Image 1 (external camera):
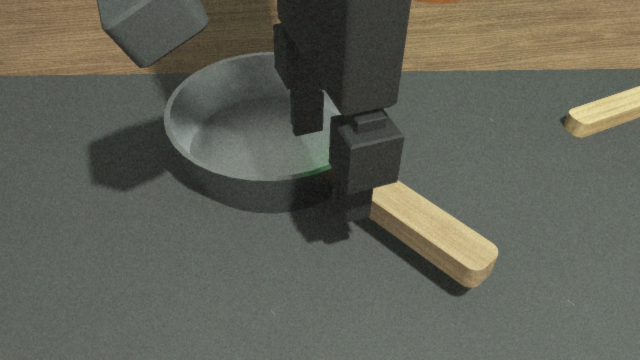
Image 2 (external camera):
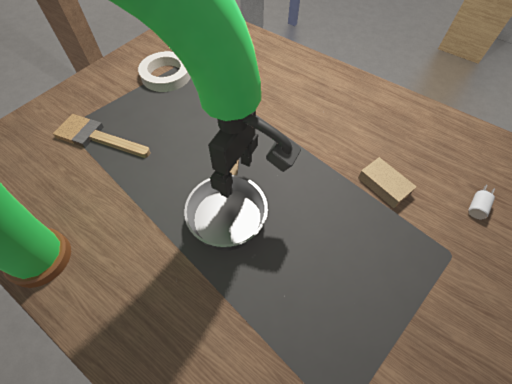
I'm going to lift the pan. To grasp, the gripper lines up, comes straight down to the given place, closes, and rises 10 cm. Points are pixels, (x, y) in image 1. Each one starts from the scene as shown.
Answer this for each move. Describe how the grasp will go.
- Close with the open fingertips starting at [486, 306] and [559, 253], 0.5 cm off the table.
A finger hits the pan on the way in.
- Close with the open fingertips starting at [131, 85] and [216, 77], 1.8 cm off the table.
A finger hits the pan on the way in.
